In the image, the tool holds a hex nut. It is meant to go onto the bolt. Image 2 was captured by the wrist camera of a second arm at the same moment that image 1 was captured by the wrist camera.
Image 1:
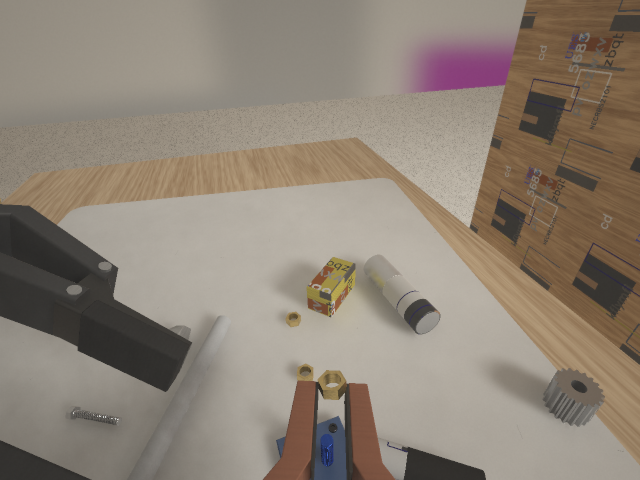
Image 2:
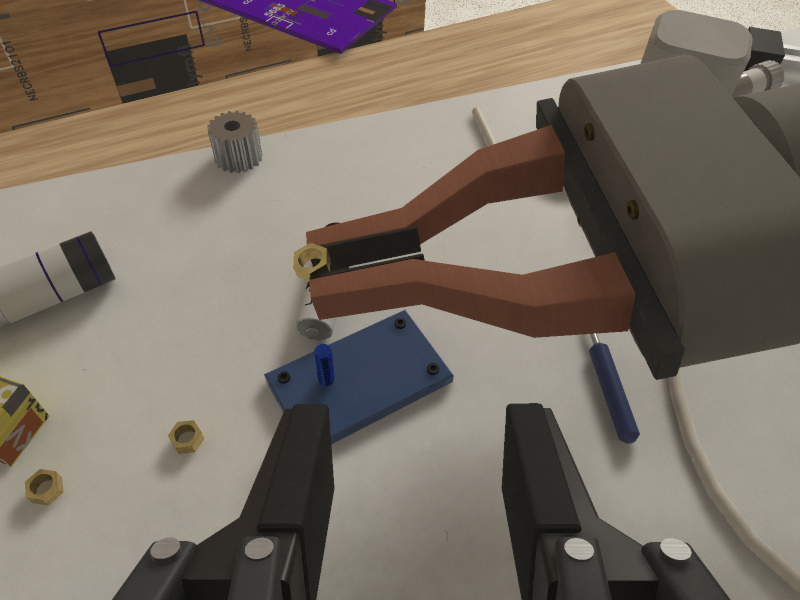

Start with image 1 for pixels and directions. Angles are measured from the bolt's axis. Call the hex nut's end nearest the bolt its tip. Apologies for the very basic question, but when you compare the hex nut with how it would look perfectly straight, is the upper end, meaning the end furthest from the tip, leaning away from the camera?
Yes
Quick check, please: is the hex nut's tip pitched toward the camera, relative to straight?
Yes
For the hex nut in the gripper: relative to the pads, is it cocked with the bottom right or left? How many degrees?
7° right
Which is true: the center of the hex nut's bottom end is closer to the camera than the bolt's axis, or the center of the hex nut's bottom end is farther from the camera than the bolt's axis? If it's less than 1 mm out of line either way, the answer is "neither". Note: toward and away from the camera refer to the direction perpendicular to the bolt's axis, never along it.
neither
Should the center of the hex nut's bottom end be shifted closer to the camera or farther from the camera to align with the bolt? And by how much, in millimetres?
0 mm
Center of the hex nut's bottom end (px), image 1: [332, 389]
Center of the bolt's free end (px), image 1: [326, 440]
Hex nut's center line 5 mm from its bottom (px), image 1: [331, 380]
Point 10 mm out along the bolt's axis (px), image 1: [326, 428]
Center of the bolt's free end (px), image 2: [323, 350]
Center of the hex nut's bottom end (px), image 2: [314, 268]
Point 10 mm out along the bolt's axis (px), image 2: [320, 333]
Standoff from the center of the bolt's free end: 39 mm
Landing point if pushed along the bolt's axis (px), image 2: [322, 342]
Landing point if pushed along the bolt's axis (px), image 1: [333, 440]
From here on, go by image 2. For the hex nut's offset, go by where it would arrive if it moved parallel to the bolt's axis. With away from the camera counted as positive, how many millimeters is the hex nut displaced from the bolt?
3 mm
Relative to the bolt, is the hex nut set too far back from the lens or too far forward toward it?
Too far back from the lens, 3 mm.
